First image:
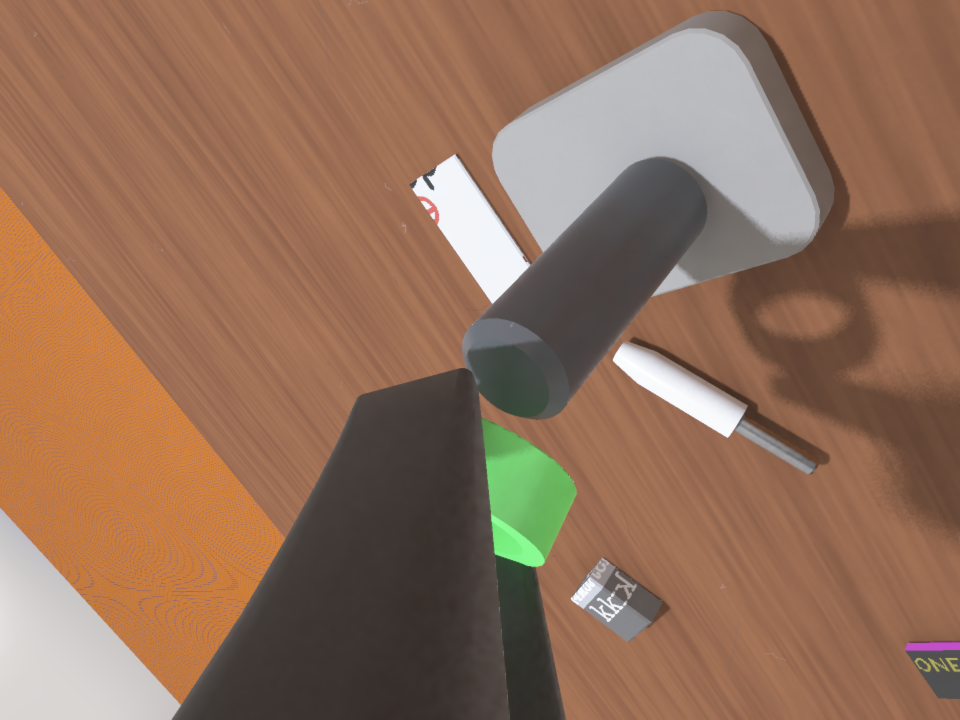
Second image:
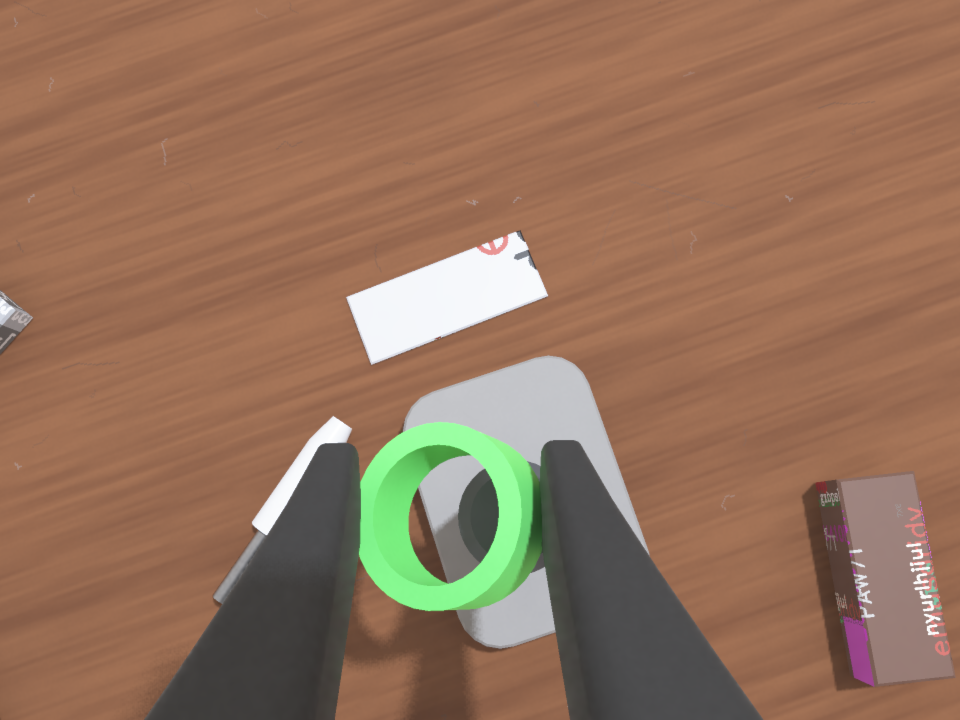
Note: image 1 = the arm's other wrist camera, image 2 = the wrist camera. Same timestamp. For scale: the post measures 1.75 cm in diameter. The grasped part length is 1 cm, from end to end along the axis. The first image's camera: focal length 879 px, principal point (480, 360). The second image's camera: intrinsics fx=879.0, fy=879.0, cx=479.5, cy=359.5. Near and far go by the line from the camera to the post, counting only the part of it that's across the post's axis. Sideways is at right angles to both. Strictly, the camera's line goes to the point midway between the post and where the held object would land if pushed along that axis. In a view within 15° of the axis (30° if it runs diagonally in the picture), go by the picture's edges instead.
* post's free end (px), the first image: (506, 378)
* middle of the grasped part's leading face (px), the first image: (495, 453)
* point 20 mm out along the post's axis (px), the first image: (424, 472)
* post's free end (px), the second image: (514, 516)
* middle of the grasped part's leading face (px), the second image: (465, 520)
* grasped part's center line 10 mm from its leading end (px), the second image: (435, 514)
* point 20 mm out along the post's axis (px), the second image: (515, 515)
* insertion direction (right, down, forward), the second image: [0.04, 0.18, 0.98]
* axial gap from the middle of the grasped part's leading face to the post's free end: 0.008 m
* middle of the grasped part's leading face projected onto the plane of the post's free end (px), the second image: (468, 520)
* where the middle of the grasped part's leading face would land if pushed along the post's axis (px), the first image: (523, 418)
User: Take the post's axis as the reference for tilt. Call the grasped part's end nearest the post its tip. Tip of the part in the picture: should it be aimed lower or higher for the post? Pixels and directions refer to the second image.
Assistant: higher
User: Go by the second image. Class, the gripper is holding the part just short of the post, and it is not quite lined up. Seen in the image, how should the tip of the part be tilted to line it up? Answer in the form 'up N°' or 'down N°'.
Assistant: up 4°
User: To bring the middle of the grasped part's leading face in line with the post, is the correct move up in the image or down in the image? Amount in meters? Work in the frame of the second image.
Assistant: up, 0.001 m
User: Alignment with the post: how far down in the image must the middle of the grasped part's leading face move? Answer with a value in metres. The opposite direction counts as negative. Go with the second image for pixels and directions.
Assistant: -0.001
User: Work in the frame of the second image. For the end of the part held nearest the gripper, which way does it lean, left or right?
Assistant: left
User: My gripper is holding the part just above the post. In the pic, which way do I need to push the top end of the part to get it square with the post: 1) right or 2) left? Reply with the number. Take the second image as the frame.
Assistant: 1
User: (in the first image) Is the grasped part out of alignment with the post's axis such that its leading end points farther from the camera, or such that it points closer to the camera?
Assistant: closer
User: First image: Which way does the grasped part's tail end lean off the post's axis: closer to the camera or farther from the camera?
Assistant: farther
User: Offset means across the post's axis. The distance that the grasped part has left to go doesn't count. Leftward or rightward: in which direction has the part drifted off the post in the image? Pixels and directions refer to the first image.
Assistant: Rightward
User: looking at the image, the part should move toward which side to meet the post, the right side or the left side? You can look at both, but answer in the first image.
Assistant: the left side
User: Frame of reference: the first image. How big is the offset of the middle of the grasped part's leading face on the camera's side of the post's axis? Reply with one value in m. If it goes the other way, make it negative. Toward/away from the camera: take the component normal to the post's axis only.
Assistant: -0.004
